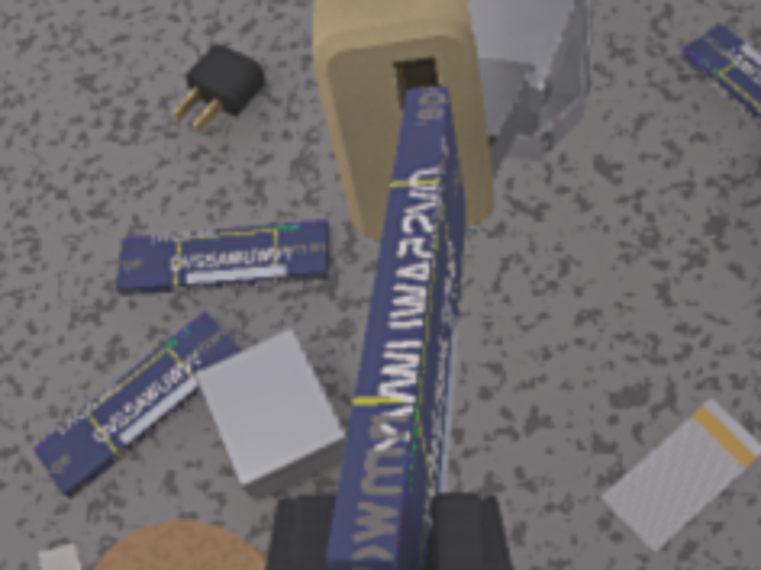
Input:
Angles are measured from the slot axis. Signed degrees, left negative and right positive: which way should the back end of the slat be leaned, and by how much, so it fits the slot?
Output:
+8°
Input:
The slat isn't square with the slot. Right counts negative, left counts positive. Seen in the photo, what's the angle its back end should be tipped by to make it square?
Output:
-8°
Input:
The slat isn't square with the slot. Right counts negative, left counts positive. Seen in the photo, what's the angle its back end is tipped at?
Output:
8°
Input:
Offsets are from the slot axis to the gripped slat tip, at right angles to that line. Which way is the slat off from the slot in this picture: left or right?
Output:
right
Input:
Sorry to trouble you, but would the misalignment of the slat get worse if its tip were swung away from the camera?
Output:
Yes
